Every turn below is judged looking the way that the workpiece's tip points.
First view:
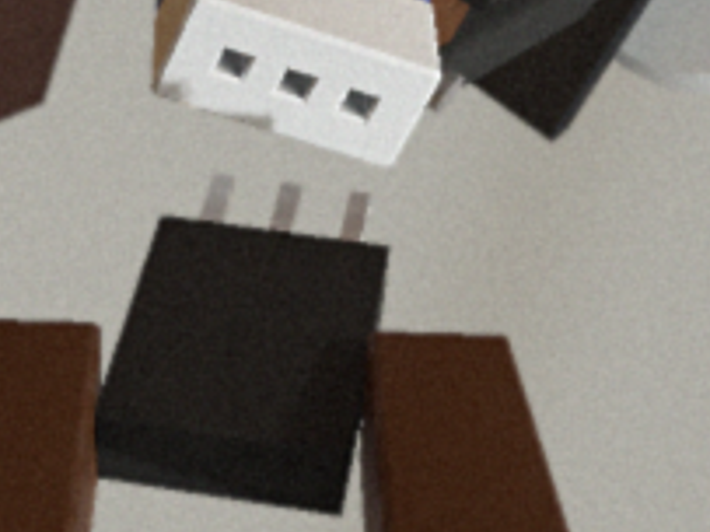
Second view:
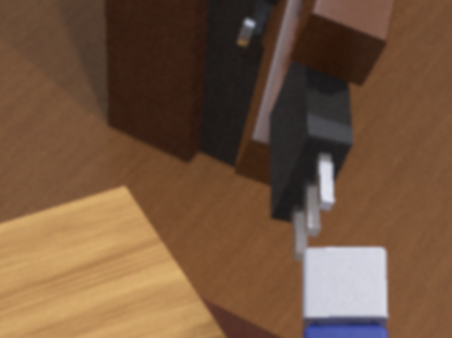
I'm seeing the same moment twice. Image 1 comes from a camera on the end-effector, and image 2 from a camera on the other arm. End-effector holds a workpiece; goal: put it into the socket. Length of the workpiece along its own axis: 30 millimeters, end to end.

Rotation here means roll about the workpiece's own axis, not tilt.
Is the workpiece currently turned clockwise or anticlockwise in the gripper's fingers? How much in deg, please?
1° clockwise

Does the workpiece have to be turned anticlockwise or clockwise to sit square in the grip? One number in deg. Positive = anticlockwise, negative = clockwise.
1
